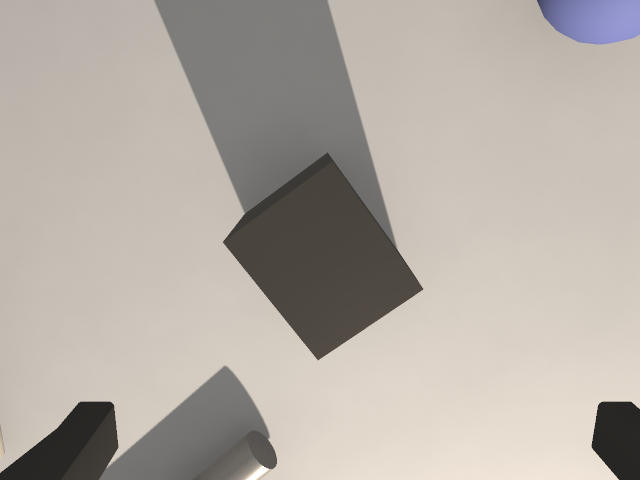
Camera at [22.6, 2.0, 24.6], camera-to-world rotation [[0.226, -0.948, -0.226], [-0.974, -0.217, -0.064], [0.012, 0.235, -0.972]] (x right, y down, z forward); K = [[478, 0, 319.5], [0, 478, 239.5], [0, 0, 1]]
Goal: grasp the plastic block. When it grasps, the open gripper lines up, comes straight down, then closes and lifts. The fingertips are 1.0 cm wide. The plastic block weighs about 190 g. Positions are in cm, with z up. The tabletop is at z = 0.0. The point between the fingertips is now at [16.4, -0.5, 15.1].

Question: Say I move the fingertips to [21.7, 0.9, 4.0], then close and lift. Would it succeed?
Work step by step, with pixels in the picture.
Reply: Open fingertips: [205, 151] and [458, 153]
Their height above the table: 4.0 cm
Way in: clear.
The fingers overlap it by 2.2 cm from their tips.
They meet a corner or a slope.
That's too steep for friction to hold.
Answer: No.

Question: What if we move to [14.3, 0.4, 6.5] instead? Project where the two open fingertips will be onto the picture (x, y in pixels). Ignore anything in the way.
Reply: [172, 336] and [436, 337]

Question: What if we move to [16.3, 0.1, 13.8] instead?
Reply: [115, 391] and [544, 391]

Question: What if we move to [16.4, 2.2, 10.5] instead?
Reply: [90, 319] and [431, 320]

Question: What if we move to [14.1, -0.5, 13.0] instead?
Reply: [136, 450] and [522, 449]

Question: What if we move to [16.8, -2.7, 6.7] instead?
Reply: [259, 297] and [530, 297]
